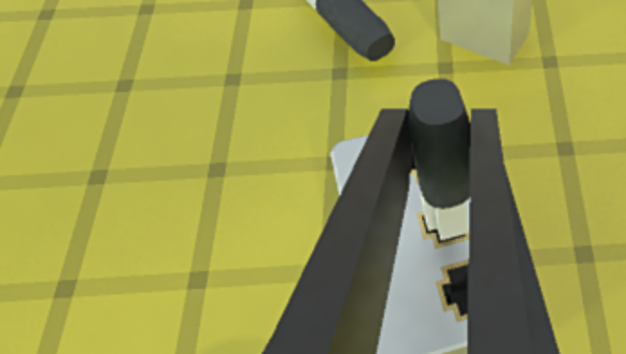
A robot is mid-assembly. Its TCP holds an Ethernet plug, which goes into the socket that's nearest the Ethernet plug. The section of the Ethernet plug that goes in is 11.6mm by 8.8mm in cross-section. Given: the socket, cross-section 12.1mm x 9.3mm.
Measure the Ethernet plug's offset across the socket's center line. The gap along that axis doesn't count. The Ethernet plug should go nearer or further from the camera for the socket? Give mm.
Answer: Further, 3.8 mm.
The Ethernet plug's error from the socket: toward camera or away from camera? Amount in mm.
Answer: Toward camera, 3.8 mm.
